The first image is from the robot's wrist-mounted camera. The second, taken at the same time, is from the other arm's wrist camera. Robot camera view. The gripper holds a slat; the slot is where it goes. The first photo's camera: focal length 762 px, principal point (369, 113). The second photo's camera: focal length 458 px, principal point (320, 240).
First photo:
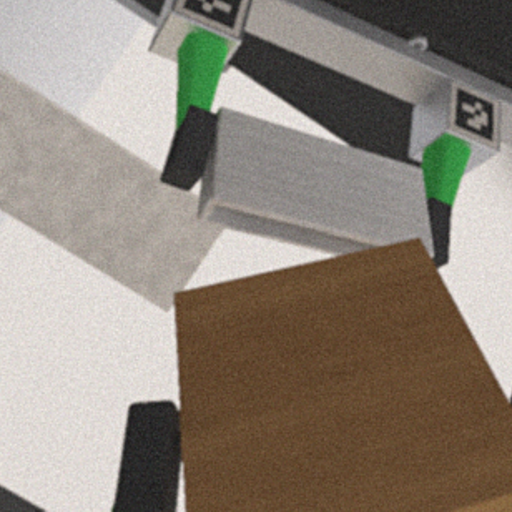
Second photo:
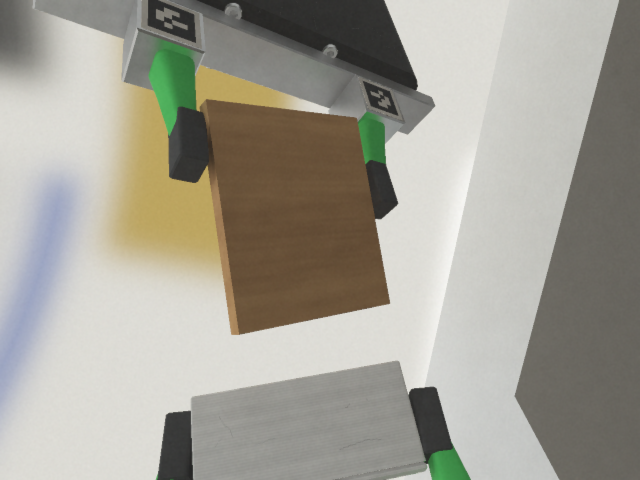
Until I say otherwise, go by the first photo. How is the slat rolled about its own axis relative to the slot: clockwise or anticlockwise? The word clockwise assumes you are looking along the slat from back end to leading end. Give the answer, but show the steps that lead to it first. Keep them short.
Across its leading end, its midline runs from (175, 300) to (420, 245)
Matched to the slot, that would run from (181, 245) to (407, 296)
So it's rolled about 30° anticlockwise
So: anticlockwise
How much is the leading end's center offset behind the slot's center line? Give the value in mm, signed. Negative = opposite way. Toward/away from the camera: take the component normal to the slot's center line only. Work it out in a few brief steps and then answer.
The first photo: leading end at (301, 272), slot at (321, 240)
The second photo: leading end at (319, 318), slot at (297, 381)
Let g be the gap along the axis, d the offset away from the first photo's camera, and s the offset to the right in the first photo
s ≈ -4.0 mm
In the first photo it looks 6.0 mm out along the axis: 0.83 g + 0.55 d + 0.01 s = 6.0
In the second photo it looks 14.8 mm out along the axis: 0.97 g - 0.2 d + 0.1 s = 14.8
Solving: g = 13.7 mm, d = -9.7 mm
So: -9.7
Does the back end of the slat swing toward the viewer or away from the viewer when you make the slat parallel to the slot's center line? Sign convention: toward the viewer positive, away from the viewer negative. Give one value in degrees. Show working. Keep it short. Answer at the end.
If it were straight, the slat would be seen about 59° from end-on
It's seen about 39° from end-on
Its back end leans 59 - 39 = 20° toward the viewer, so its leading end points away from the viewer
So: -20
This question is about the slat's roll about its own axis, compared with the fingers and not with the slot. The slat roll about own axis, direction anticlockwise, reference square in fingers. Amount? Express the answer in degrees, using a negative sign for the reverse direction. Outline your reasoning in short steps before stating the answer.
Across its leading end, its midline runs from (175, 300) to (420, 245)
Square in the fingers, that would run from (174, 297) to (420, 248)
So it's rolled about 2° anticlockwise
So: 2
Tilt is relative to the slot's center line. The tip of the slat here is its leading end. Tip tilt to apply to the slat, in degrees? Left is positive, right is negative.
-10°
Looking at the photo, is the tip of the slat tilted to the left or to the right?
To the left.
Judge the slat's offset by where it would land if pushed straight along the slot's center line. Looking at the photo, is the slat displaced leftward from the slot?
Yes
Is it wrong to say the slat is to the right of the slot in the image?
Yes
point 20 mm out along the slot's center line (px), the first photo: (323, 325)
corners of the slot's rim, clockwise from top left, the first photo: (216, 204), (425, 258), (411, 271), (206, 220)
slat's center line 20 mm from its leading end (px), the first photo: (322, 344)
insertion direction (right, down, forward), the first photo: [-0.07, -0.73, 0.68]
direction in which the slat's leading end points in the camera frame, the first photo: [-0.26, -0.44, 0.86]
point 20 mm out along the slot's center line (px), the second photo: (286, 309)
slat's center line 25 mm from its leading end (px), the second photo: (304, 224)
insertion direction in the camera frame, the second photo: [0.18, 0.85, -0.49]
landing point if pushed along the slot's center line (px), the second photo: (328, 369)
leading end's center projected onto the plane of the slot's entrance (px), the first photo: (301, 214)
